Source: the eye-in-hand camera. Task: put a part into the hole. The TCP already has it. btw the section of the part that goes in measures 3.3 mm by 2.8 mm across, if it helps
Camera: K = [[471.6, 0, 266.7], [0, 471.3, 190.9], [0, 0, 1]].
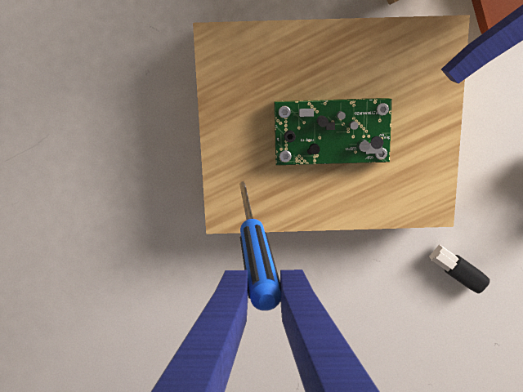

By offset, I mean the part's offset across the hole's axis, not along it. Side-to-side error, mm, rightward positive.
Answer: -27 mm
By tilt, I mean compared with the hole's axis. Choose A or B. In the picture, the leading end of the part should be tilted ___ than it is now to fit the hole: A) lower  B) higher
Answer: A
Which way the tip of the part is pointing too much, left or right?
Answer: It points too much to the left.
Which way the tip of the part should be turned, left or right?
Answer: It should be turned to the right.
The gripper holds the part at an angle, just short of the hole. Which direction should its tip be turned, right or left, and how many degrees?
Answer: Right, 6 degrees
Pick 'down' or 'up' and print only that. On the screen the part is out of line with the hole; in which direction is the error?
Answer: down
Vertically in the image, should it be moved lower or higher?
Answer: Higher
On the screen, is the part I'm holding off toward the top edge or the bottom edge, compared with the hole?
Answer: bottom
